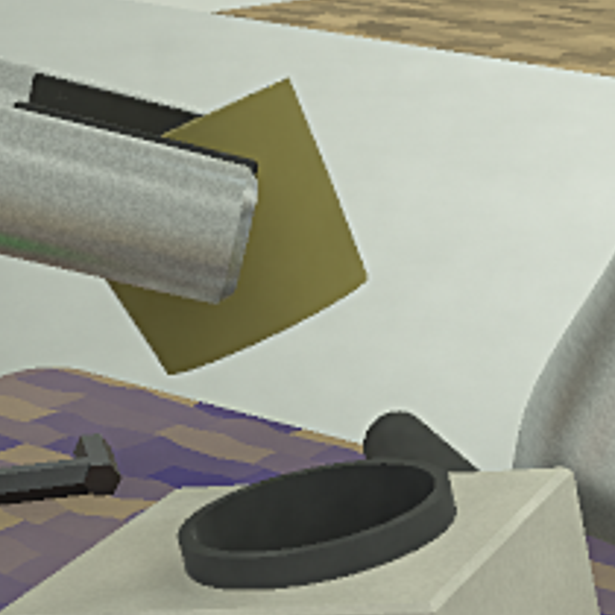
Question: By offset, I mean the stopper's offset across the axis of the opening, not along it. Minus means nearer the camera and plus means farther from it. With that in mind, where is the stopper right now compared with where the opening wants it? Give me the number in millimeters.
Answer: +11 mm

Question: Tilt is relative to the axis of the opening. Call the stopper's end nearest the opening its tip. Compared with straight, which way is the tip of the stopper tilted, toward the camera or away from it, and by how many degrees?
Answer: Toward the camera, 6°

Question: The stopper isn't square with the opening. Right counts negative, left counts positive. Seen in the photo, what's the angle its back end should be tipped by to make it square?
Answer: -14°

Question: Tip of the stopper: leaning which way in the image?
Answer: Right
